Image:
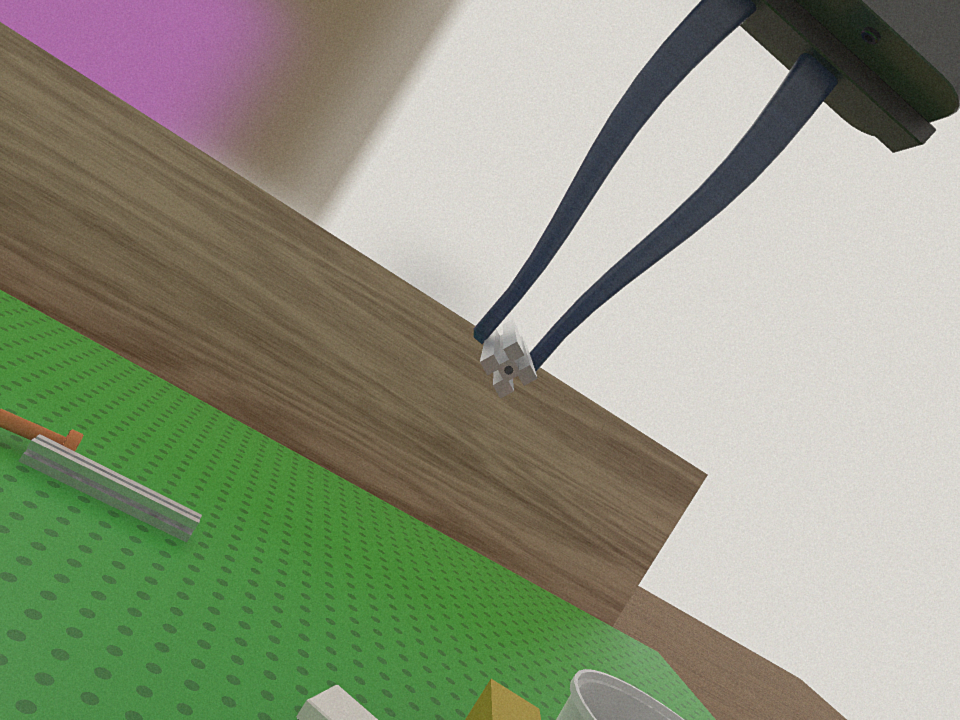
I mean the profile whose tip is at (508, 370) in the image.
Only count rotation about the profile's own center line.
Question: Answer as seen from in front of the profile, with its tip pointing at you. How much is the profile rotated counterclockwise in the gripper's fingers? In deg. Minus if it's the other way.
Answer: -21
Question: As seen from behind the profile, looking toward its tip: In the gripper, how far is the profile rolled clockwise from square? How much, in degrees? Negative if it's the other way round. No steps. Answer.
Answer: -21
